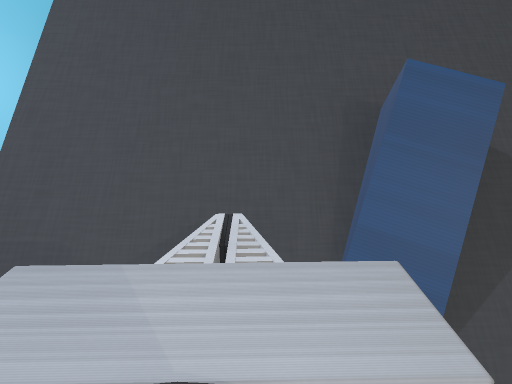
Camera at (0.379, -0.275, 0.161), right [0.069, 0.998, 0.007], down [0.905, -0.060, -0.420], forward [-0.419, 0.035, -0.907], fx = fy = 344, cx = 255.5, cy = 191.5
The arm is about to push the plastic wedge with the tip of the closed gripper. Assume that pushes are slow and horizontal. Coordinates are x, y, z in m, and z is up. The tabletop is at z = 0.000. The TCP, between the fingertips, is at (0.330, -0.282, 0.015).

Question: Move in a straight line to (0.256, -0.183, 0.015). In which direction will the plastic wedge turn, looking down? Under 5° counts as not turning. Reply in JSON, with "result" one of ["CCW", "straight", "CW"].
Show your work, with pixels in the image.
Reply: The push goes from (229, 231) to (406, 89).
In the image, it goes mostly right.
The center of mass is at (418, 169).
The push's line passes above the center of mass.
Pushing right, above the center of mass, turns it clockwise.
Answer: {"result": "CW"}
